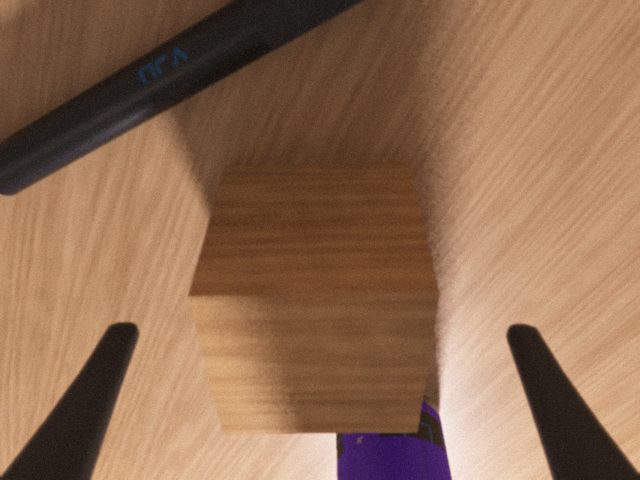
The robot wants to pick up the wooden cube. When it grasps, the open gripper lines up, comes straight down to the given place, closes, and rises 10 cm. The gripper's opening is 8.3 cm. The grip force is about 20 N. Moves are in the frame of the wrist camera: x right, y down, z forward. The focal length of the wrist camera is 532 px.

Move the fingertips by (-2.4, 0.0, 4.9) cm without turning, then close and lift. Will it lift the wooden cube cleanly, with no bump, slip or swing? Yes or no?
No
